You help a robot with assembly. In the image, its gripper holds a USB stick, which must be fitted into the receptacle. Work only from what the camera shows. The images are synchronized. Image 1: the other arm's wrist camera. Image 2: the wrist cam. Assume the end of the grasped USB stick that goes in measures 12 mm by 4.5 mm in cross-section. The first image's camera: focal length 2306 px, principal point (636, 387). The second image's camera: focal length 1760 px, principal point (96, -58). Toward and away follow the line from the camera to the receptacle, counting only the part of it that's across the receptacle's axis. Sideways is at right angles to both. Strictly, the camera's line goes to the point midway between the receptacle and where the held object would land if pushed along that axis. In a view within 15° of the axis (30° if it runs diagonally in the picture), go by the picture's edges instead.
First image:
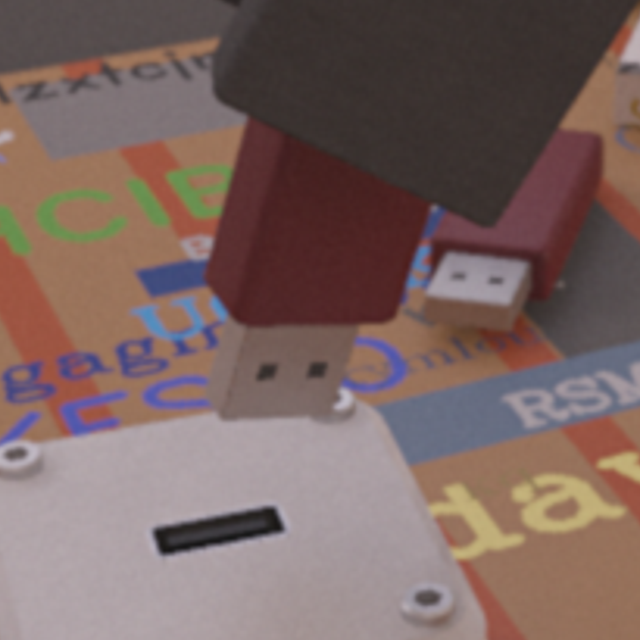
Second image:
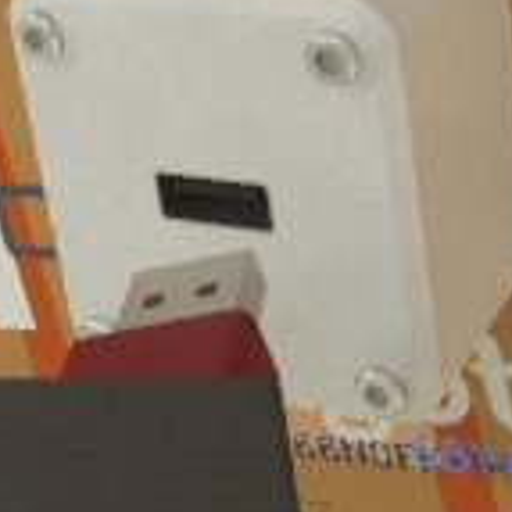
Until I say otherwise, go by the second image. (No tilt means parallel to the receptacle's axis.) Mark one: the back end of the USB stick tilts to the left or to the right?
right
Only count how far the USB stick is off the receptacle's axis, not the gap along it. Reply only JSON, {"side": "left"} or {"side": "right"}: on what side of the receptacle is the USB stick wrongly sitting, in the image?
{"side": "right"}
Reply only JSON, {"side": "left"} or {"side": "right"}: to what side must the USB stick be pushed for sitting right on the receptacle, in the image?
{"side": "left"}
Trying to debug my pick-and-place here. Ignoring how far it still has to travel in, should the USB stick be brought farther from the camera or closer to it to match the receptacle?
Farther
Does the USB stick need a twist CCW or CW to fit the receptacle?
It needs an 11° twist CW.
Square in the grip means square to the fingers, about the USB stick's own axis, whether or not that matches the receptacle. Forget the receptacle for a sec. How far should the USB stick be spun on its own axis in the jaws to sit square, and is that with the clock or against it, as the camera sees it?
23 degrees with the clock
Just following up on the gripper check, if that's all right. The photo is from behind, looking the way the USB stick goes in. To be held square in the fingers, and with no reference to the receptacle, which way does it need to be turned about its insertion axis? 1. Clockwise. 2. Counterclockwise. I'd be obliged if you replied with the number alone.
1
